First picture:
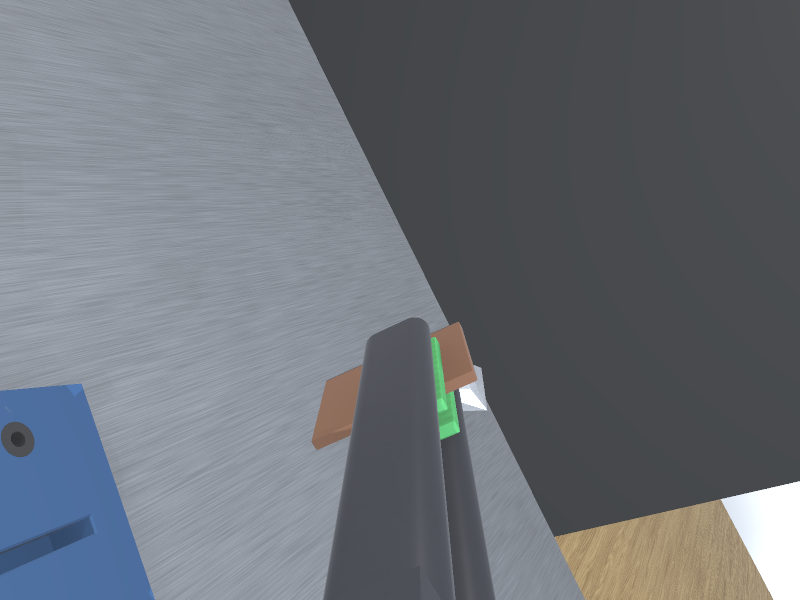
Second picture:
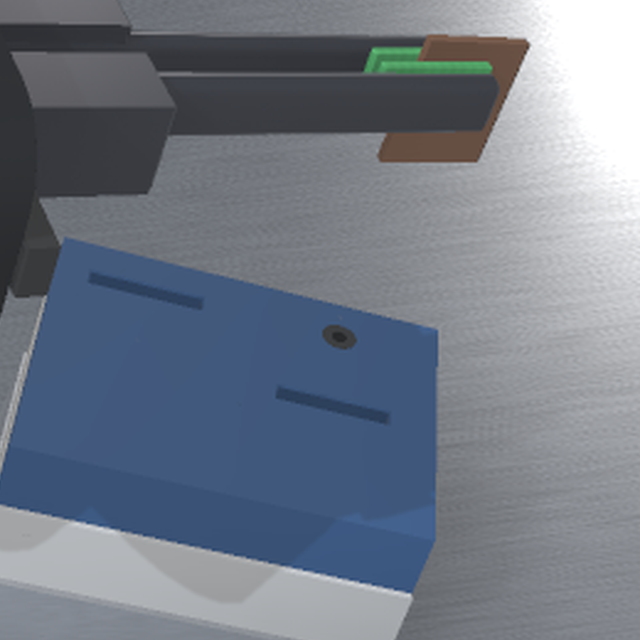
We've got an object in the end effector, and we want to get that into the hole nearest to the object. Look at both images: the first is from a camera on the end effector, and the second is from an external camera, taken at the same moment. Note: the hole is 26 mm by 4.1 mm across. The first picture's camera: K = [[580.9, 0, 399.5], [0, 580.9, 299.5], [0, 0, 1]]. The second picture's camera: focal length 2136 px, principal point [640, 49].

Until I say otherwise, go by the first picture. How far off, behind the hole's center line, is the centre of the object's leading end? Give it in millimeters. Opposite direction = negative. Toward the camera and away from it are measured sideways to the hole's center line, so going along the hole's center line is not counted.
-0.3
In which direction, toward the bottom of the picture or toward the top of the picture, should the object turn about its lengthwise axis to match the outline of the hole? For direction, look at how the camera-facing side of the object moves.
Up
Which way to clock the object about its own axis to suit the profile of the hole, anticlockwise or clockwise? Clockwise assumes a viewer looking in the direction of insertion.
Clockwise
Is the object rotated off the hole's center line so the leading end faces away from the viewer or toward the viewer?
Toward
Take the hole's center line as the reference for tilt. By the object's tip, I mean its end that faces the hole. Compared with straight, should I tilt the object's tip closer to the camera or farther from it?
Farther from the camera.
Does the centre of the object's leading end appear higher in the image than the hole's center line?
Yes
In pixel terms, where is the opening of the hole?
[50, 542]
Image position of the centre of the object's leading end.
[321, 412]
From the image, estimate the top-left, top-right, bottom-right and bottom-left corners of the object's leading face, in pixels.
[325, 381], [330, 388], [316, 450], [310, 441]
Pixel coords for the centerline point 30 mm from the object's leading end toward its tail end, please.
[457, 351]
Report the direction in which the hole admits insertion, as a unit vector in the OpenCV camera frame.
[-0.89, 0.42, 0.16]
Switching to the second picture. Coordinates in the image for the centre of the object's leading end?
[427, 160]
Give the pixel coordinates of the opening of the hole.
[334, 404]
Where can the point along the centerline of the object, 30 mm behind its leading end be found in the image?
[476, 46]
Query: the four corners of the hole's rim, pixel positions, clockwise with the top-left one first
[279, 385], [389, 411], [389, 423], [277, 397]
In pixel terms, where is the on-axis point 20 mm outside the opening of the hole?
[360, 338]
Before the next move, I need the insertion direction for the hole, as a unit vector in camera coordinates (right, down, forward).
[-0.36, 0.81, 0.47]
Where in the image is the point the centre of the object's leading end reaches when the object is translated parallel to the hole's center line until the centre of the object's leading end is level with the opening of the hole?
[333, 399]
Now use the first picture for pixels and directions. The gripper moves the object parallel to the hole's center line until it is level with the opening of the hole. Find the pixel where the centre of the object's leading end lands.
[47, 535]
